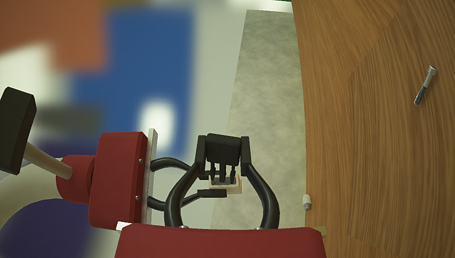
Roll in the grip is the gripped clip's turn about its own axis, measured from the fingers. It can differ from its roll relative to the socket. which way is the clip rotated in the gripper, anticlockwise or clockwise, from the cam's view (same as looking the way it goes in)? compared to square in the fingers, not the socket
clockwise
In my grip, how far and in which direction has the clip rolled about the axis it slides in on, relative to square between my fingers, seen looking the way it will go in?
11° clockwise
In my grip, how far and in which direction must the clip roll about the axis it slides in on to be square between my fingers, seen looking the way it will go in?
11° counterclockwise
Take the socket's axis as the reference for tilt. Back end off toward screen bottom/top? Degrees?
Toward screen top, 25°
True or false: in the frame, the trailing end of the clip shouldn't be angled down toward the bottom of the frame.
False
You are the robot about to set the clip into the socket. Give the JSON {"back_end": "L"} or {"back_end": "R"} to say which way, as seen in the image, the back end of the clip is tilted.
{"back_end": "R"}
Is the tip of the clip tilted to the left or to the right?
The tip is tilted to the left.
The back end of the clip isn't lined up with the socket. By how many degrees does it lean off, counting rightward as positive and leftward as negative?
+7°
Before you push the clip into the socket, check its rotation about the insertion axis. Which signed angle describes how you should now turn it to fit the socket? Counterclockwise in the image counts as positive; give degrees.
+11°
